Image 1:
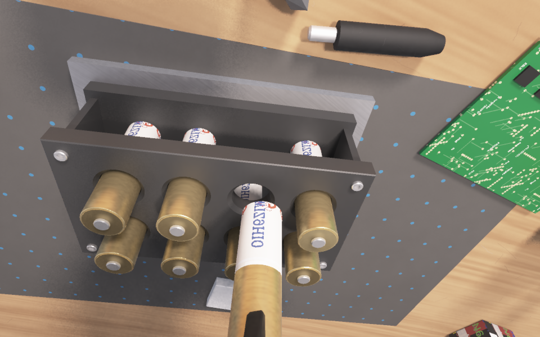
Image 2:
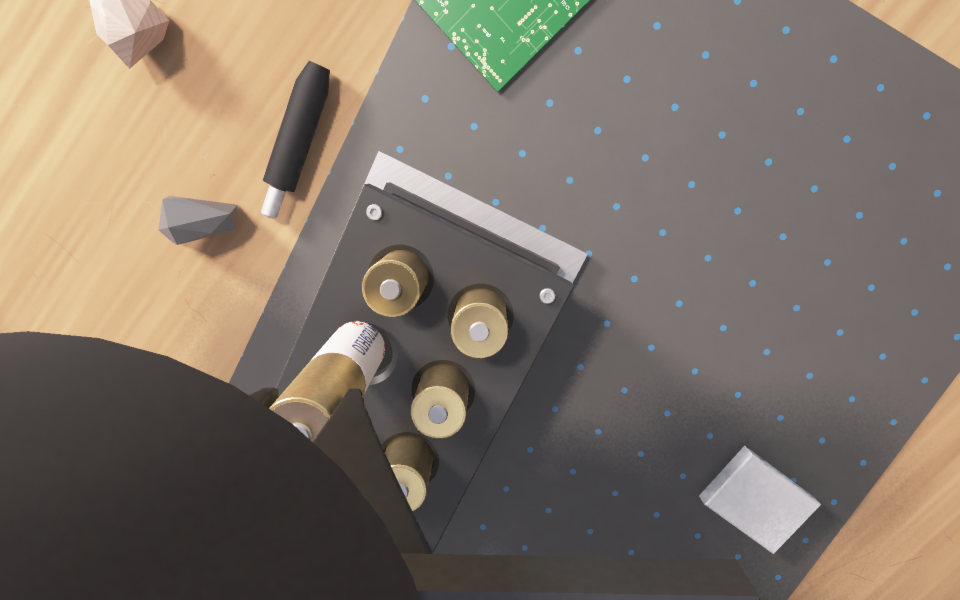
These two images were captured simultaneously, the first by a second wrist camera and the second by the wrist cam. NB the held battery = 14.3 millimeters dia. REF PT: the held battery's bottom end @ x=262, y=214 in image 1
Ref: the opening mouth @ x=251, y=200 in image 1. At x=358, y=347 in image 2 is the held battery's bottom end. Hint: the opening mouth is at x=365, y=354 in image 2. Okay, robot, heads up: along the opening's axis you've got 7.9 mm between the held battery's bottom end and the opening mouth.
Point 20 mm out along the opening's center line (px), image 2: x=348, y=378
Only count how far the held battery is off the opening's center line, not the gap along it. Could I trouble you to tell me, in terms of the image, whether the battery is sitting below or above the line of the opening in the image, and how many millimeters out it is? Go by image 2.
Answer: Above, 4 mm
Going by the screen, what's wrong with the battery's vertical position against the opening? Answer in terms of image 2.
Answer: It's high
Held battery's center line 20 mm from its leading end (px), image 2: x=339, y=374
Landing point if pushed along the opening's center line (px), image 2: x=364, y=339
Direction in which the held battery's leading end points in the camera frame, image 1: [0.03, -0.66, 0.75]
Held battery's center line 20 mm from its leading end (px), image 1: x=259, y=262
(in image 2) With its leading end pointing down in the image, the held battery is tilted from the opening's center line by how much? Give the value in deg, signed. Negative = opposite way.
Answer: -2
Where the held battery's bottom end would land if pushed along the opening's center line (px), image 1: x=262, y=198
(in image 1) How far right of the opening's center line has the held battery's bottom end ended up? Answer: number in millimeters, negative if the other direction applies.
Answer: +4
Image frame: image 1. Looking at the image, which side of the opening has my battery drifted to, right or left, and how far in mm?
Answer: Right, 4 mm
